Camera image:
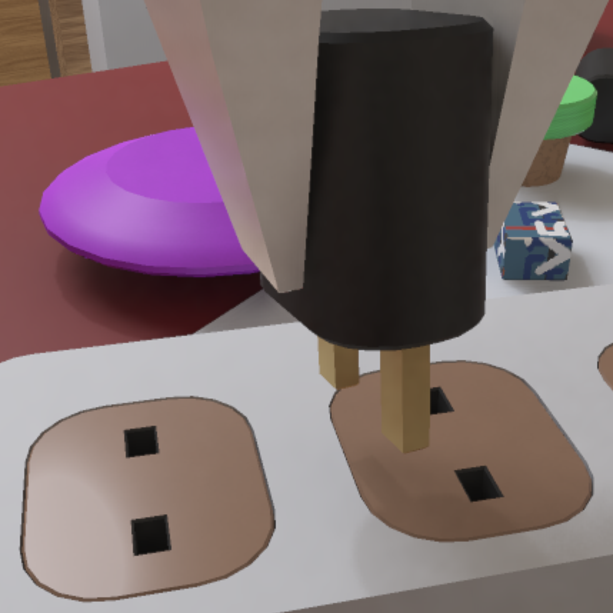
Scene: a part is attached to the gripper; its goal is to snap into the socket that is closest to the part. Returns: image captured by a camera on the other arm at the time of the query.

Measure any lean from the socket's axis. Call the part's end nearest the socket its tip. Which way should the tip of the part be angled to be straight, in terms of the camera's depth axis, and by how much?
Away from the camera, 9°
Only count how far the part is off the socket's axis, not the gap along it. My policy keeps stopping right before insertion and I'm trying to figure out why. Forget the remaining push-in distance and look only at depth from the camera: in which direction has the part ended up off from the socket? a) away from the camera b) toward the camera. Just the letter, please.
b
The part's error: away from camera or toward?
Toward the camera.
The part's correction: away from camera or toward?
Away from the camera.
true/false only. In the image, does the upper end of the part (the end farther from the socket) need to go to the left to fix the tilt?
false
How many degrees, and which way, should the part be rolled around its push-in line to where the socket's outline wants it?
11° clockwise.
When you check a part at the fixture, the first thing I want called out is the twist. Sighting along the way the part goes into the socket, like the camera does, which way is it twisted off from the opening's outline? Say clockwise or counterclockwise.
counterclockwise
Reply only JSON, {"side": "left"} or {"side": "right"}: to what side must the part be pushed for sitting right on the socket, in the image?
{"side": "right"}
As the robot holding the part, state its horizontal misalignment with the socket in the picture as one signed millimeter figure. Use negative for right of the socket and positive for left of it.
+13.0 mm
